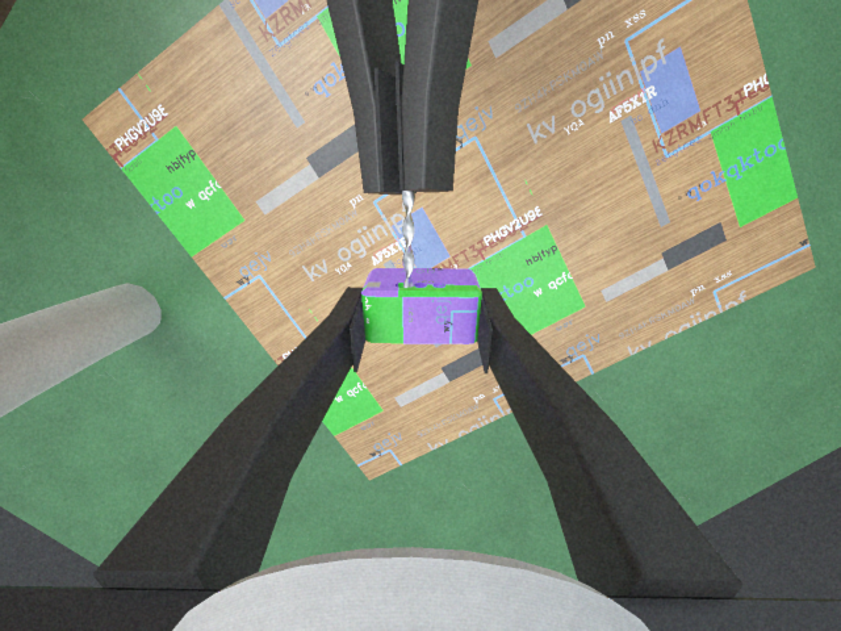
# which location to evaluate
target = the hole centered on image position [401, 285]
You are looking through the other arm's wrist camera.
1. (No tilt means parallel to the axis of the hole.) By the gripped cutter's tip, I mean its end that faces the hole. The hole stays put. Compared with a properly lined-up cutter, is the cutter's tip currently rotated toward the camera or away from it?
The tip is rotated 5° toward the camera.
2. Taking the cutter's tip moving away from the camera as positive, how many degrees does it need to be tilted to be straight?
5°
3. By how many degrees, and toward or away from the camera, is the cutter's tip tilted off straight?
5 degrees, toward the camera.
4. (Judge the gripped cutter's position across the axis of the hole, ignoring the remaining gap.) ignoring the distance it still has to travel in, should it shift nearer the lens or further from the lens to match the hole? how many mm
further from the lens, 5.4 mm
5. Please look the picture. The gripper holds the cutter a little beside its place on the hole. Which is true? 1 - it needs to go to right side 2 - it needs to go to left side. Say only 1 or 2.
2
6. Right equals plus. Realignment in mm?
-2.3 mm
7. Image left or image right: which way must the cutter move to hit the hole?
Image left
